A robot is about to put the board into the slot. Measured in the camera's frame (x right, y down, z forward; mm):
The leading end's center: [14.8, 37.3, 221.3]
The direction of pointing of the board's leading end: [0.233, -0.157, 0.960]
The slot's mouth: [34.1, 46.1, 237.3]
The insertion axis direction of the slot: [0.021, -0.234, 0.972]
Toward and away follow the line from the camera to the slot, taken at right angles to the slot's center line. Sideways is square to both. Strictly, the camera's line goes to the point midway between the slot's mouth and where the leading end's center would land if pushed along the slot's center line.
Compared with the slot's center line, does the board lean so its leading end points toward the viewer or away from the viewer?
away
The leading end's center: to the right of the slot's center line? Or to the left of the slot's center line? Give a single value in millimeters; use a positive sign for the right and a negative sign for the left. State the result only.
-16
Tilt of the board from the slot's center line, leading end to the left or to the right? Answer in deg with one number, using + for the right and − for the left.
11
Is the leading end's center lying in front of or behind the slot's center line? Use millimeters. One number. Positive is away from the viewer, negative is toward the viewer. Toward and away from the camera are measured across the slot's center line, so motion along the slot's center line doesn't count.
-16
